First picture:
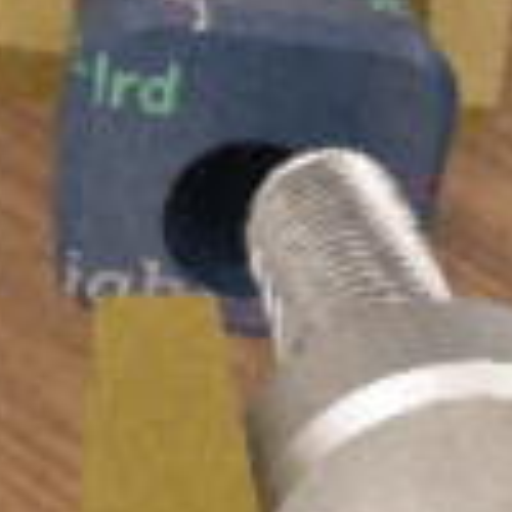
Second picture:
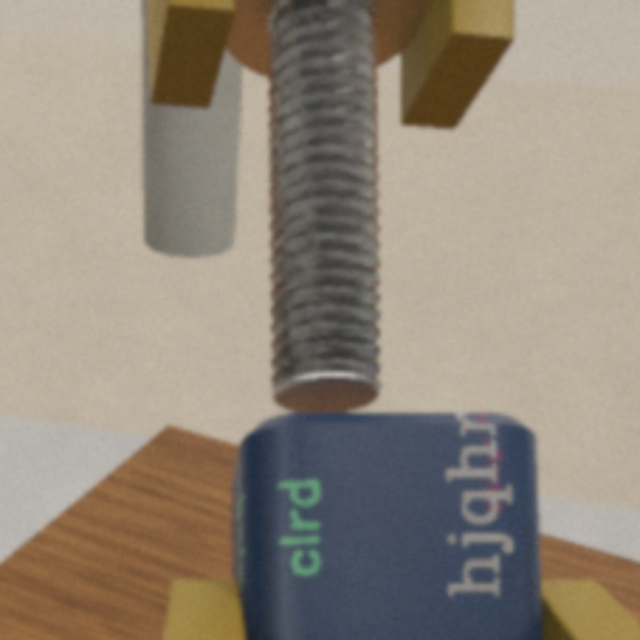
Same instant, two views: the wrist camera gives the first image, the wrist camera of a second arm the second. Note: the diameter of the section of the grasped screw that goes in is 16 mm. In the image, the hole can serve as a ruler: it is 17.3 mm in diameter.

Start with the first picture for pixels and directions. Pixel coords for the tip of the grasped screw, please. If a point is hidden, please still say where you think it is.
(325, 223)
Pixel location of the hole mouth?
(245, 220)
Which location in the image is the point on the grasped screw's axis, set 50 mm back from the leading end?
(413, 450)
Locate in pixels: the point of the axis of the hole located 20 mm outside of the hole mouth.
(265, 295)
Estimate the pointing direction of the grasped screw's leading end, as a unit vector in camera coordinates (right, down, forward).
[0.02, -0.45, 0.89]
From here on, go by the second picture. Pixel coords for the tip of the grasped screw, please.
(326, 398)
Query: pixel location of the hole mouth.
(369, 455)
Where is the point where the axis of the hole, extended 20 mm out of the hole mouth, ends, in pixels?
(367, 322)
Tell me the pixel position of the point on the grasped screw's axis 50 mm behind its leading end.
(322, 64)
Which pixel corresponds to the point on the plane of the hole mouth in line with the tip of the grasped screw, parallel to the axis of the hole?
(326, 448)
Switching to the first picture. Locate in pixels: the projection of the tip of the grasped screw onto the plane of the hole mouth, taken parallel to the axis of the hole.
(316, 197)
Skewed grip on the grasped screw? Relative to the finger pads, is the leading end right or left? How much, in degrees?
0 degrees
